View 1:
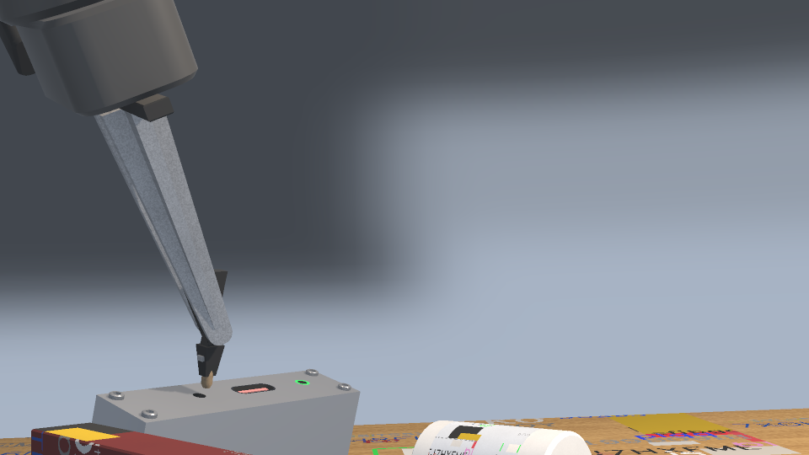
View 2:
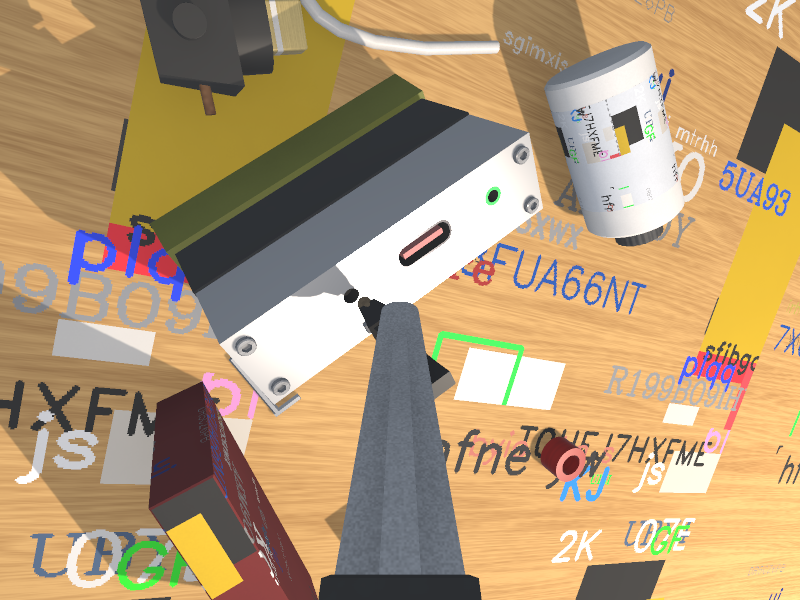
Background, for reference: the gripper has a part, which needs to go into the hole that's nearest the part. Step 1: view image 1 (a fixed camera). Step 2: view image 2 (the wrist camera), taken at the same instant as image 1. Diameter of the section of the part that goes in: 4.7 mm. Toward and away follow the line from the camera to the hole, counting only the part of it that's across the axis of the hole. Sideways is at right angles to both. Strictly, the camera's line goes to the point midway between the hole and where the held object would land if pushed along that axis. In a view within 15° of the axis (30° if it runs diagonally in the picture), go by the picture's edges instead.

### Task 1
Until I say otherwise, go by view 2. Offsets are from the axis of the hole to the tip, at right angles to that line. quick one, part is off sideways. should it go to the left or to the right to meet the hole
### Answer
to the left
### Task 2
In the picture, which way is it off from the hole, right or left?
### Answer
right
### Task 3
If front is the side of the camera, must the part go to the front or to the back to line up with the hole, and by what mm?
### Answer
To the front, 1.8 mm.
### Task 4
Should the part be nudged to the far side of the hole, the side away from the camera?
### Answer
No
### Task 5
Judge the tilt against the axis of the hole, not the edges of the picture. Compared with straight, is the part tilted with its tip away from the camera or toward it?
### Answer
It's tilted with its tip away from the camera.
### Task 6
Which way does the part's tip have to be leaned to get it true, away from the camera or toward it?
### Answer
Toward
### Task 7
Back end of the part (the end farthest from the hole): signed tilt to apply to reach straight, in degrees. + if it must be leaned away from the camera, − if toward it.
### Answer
5°
